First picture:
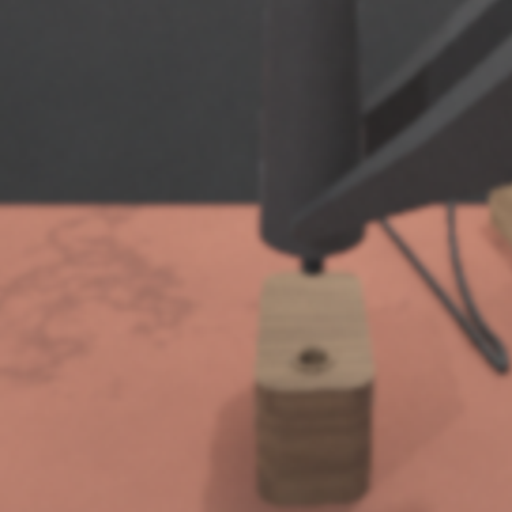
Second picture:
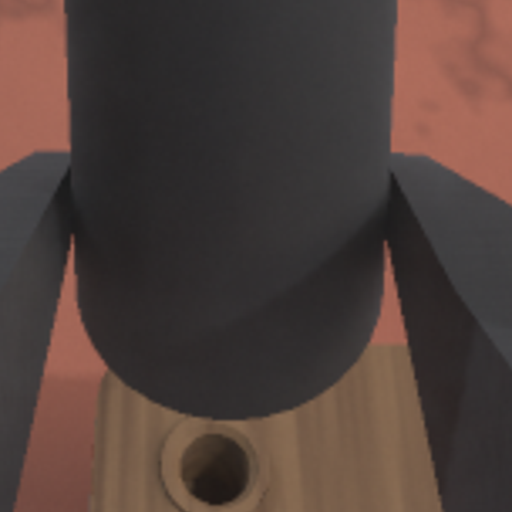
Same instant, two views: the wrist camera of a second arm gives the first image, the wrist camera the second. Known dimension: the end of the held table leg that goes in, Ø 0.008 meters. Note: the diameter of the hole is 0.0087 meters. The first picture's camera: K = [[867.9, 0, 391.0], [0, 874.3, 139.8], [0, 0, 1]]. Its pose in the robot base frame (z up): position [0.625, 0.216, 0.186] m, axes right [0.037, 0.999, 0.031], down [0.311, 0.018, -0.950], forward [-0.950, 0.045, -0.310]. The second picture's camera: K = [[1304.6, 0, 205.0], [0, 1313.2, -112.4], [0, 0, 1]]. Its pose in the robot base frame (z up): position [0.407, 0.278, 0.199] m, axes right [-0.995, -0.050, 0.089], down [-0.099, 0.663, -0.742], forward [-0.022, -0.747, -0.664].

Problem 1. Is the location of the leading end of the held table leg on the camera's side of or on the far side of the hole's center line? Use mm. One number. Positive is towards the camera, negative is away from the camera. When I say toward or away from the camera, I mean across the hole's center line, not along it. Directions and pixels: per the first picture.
+1.4
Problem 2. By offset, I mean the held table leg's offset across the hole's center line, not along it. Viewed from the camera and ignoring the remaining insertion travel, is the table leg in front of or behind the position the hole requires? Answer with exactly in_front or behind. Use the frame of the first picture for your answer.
in_front
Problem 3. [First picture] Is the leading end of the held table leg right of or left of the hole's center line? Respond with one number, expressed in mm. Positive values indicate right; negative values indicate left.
-0.1
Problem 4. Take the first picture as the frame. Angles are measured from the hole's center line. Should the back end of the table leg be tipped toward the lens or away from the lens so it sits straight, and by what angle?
Away from the lens, 6°
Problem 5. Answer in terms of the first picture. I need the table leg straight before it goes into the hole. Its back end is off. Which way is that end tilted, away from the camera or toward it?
Toward the camera.
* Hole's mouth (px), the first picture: (313, 356)
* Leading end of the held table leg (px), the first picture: (312, 269)
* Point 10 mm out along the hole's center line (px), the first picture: (313, 327)
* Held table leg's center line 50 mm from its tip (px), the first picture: (313, 108)
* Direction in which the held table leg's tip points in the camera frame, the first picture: [-0.04, 0.91, 0.40]
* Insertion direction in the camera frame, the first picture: [-0.03, 0.95, 0.31]
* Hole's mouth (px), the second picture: (215, 465)
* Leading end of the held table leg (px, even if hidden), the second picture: (228, 338)
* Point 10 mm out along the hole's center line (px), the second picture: (223, 426)
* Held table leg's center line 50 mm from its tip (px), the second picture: (230, 18)
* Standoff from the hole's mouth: 29.6 mm
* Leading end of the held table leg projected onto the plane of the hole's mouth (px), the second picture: (204, 463)
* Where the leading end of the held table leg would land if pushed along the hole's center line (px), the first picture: (312, 359)
